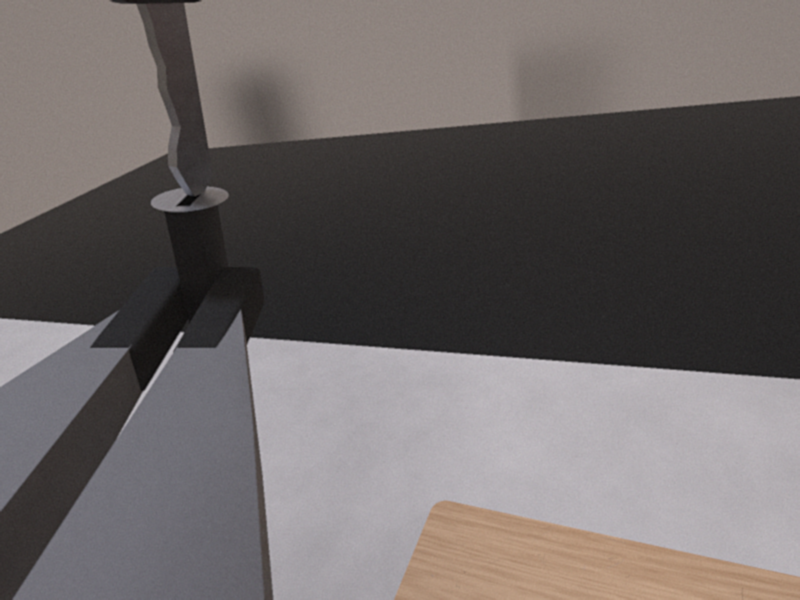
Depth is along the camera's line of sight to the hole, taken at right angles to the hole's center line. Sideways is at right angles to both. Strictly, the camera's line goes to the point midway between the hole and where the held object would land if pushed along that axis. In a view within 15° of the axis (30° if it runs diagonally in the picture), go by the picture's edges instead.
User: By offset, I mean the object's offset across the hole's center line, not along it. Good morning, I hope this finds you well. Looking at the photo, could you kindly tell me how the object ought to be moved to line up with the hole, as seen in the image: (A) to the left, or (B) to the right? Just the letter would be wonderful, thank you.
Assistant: A

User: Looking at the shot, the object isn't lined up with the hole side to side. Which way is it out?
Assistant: Right

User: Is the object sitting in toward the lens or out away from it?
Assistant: out
